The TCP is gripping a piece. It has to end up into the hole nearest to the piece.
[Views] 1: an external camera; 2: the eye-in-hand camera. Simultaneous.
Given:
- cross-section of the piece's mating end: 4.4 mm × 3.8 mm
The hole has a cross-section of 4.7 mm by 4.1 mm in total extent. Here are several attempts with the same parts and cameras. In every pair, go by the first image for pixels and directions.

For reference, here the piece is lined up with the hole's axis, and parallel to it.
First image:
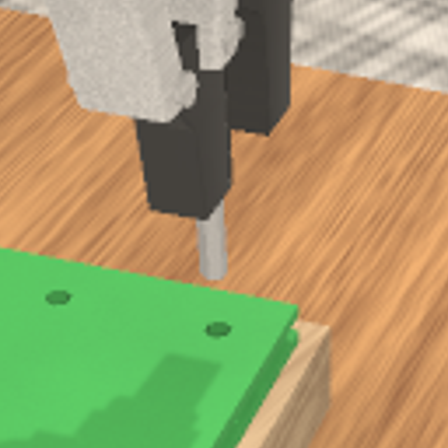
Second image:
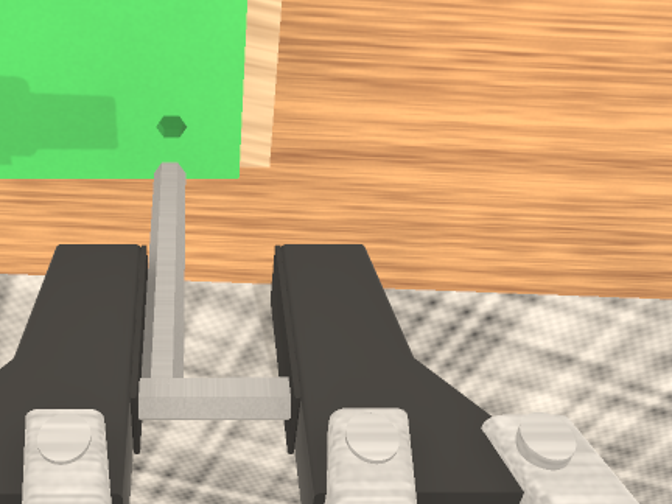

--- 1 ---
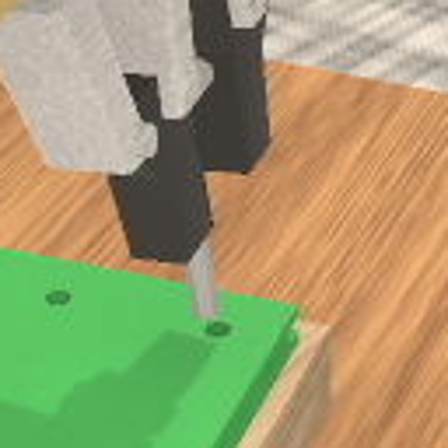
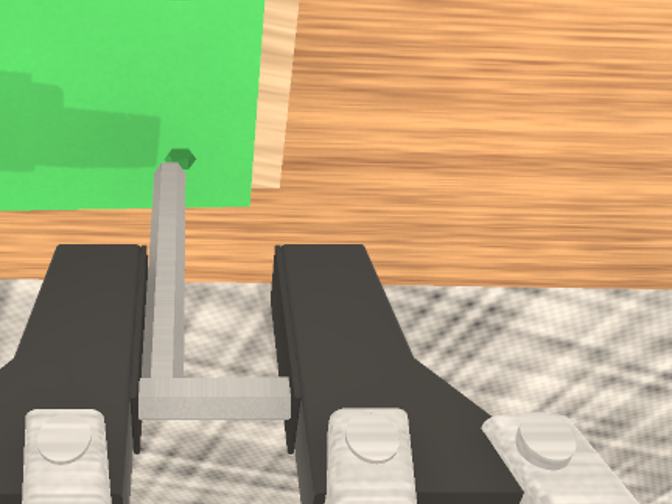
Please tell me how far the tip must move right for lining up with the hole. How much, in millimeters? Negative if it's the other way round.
2
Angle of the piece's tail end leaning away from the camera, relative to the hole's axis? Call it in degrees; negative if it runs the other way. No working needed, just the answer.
1

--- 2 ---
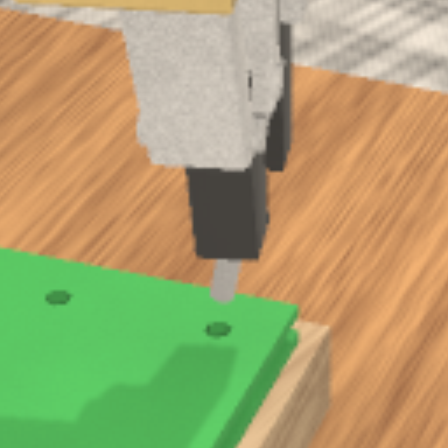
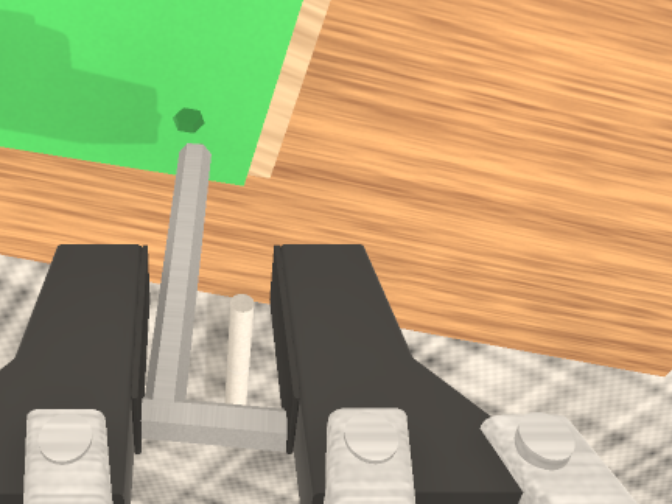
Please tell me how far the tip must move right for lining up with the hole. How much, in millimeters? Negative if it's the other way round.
-1
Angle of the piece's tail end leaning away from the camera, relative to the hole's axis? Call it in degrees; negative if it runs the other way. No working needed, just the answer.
-8
